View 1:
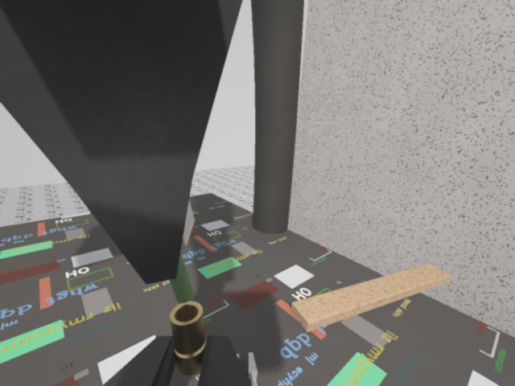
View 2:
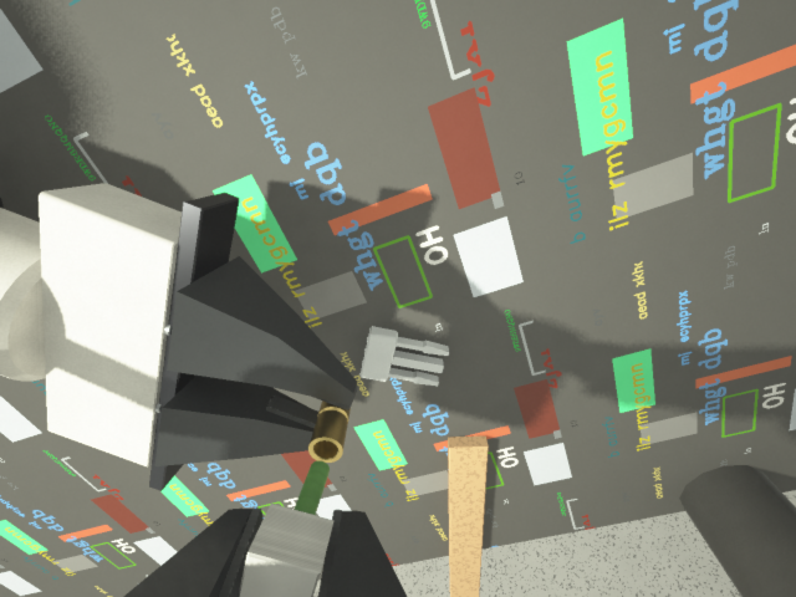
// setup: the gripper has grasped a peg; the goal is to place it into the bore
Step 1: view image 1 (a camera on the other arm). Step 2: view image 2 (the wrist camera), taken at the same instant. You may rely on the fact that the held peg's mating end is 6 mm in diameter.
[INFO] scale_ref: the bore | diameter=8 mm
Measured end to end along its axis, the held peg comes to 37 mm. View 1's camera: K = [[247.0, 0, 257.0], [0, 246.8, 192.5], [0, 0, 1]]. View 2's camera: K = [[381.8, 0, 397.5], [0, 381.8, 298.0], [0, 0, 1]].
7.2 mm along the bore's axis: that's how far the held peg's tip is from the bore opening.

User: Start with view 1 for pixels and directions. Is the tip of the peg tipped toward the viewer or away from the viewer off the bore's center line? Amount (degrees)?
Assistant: away, 2 degrees
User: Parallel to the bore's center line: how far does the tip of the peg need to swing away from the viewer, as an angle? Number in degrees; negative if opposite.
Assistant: -2
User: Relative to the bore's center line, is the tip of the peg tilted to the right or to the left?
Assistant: right
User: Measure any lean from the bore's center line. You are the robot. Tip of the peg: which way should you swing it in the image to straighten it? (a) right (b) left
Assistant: b
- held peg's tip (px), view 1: [185, 296]
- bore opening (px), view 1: [186, 312]
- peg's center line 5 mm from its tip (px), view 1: [181, 285]
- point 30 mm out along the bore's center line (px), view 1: [177, 235]
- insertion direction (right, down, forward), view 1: [0.01, 0.96, 0.29]
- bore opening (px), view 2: [325, 450]
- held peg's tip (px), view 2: [320, 468]
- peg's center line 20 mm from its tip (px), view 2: [300, 523]
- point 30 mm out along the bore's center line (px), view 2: [303, 542]
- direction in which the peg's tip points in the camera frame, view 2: [0.05, -0.26, 0.96]
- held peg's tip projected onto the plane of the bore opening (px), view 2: [324, 450]
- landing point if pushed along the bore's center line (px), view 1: [187, 313]
